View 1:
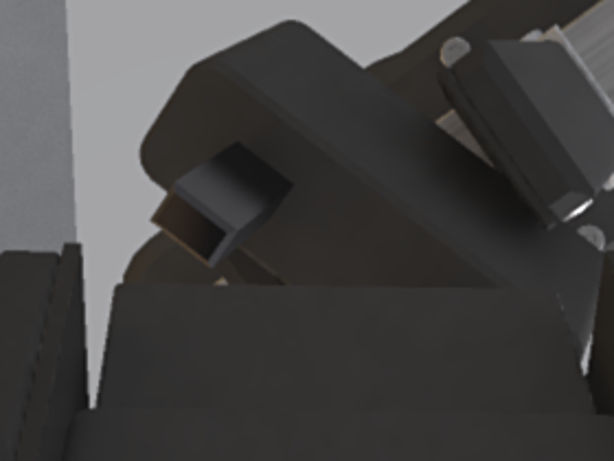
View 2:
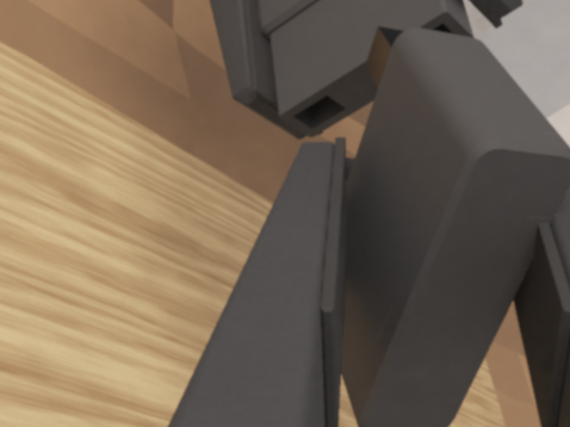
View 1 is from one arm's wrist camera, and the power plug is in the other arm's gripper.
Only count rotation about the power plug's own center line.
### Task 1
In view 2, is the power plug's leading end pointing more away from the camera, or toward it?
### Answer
Away
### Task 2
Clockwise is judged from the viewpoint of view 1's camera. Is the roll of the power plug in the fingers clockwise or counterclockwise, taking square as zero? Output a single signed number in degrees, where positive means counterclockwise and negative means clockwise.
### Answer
17
